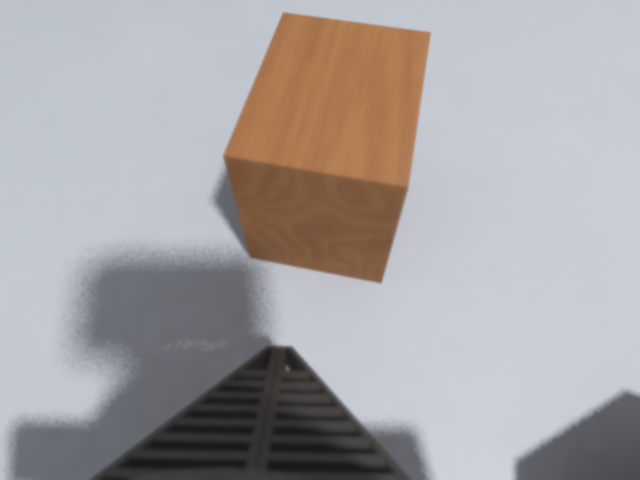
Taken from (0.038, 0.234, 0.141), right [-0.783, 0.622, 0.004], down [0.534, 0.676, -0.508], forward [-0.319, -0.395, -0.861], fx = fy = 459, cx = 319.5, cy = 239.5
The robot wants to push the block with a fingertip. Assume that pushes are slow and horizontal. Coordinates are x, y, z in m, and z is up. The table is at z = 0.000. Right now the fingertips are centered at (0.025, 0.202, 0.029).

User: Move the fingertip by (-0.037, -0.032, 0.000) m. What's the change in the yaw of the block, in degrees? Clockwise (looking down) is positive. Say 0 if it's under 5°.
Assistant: 0

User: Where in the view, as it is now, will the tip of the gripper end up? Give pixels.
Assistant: (317, 195)

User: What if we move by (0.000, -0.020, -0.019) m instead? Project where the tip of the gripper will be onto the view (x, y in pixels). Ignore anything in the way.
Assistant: (244, 321)

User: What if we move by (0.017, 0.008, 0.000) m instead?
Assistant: (239, 429)
